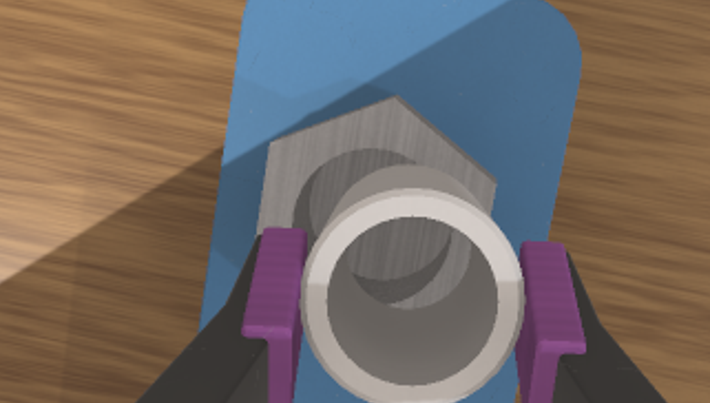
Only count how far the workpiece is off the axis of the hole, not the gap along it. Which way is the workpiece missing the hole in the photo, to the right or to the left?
It's missing it to the right.
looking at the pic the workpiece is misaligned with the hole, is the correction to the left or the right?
to the left
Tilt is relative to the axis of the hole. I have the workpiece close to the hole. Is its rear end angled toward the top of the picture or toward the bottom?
Top
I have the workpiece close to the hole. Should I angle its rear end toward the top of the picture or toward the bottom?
Bottom
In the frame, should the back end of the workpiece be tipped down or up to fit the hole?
down
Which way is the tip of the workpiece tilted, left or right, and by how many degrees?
Left, 4 degrees
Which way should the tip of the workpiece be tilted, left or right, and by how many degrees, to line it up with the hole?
Right, 4 degrees
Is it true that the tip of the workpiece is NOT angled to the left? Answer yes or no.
no
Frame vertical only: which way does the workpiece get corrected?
Toward the top
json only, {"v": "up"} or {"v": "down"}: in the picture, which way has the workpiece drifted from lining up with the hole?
{"v": "down"}
